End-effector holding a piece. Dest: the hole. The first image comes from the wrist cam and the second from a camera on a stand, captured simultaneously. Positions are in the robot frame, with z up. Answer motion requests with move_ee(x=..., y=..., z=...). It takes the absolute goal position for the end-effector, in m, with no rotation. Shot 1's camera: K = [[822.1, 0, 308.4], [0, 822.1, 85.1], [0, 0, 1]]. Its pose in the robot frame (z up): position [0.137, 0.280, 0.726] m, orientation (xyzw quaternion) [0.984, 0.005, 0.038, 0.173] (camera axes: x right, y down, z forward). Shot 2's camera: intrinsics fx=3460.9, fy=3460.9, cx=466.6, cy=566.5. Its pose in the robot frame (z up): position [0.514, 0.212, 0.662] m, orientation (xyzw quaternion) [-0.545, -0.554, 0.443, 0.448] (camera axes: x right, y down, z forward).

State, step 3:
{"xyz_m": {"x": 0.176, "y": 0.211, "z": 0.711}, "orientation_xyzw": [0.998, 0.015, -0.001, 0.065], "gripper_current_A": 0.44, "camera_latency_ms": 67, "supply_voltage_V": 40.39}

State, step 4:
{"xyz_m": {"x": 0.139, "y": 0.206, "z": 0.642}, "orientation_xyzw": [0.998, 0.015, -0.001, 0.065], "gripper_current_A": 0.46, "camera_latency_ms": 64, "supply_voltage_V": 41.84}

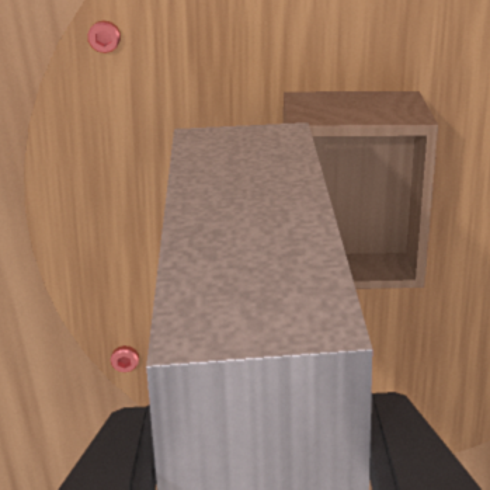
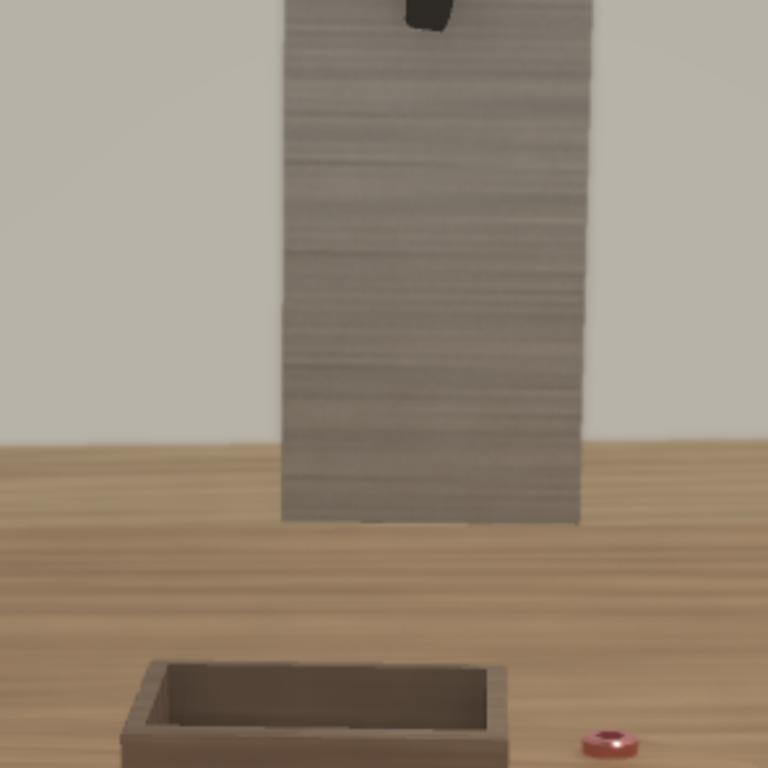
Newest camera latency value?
64 ms
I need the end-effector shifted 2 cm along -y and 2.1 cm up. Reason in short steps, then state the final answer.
Now at {"x": 0.139, "y": 0.206, "z": 0.642}
Move by {"x": 0.000, "y": -0.020, "z": 0.021}
x: 0.139 + 0.000 = 0.139
y: 0.206 - 0.020 = 0.186
z: 0.642 + 0.021 = 0.663
Answer: move_ee(x=0.139, y=0.186, z=0.663)
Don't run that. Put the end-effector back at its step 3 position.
move_ee(x=0.176, y=0.211, z=0.711)
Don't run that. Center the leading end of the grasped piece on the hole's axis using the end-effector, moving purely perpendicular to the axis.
move_ee(x=0.163, y=0.195, z=0.642)
